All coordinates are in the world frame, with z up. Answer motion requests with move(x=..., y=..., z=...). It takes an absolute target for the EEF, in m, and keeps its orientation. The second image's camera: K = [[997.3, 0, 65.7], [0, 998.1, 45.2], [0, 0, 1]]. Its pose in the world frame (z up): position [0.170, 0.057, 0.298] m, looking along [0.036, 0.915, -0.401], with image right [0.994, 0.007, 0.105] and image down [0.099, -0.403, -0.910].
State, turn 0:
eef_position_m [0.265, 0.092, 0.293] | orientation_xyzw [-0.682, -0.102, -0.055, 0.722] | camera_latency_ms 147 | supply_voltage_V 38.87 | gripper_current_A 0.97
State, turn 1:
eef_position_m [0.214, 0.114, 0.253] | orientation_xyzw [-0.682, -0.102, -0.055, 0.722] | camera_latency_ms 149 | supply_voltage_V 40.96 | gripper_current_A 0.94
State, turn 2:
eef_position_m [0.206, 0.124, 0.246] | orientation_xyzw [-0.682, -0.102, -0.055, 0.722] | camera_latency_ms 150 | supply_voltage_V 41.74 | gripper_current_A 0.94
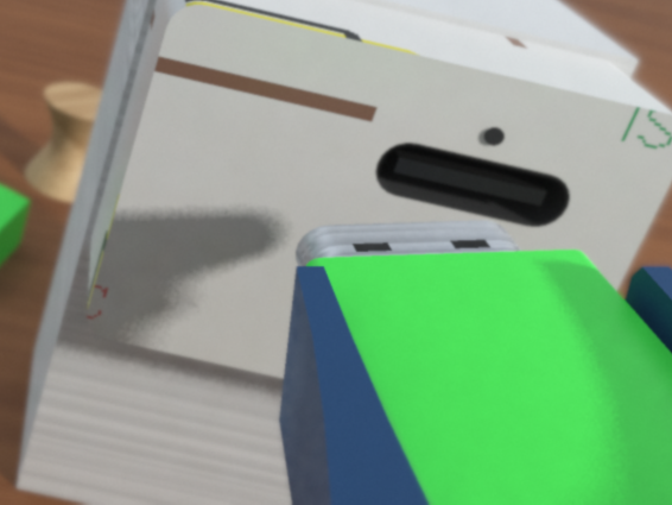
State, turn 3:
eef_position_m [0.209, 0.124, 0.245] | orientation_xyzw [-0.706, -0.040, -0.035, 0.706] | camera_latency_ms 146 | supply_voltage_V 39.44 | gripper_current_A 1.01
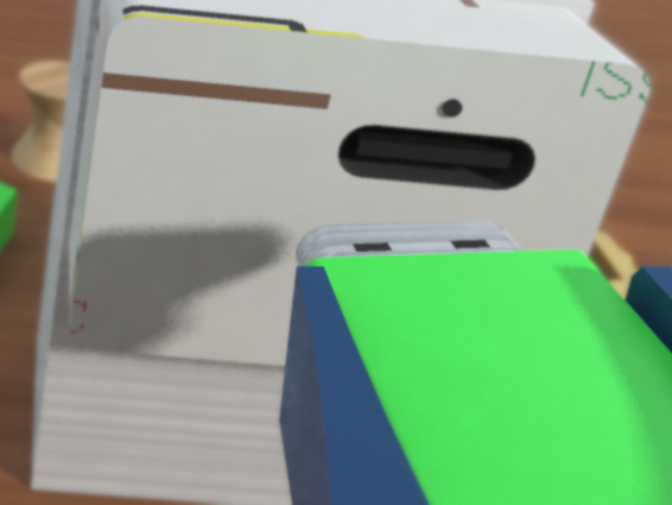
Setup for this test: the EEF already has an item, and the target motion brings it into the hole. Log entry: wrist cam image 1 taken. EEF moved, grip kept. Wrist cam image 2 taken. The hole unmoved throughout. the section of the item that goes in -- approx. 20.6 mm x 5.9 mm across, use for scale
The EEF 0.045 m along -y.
move(x=0.209, y=0.079, z=0.245)
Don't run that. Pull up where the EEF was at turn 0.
[0.265, 0.092, 0.293]
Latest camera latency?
146 ms
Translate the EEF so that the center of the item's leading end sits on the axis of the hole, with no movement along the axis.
move(x=0.216, y=0.124, z=0.248)
